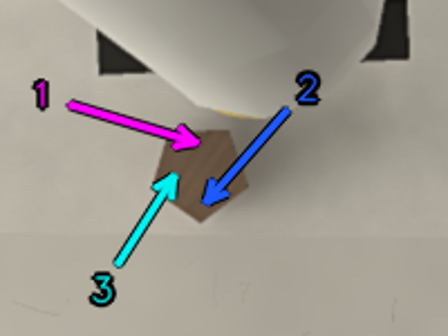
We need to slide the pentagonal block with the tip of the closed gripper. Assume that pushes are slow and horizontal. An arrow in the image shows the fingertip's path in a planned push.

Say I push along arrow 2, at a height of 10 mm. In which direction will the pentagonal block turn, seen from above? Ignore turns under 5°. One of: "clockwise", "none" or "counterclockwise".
clockwise
